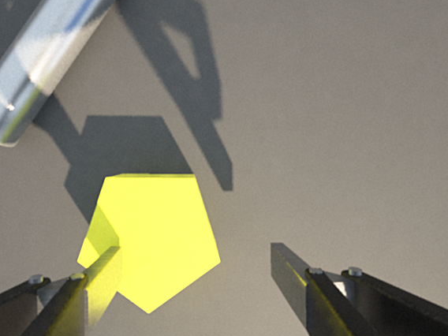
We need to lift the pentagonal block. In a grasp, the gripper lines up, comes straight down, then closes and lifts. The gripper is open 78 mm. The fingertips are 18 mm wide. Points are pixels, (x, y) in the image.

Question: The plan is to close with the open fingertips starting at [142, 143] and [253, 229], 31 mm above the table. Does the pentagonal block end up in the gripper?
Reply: No.
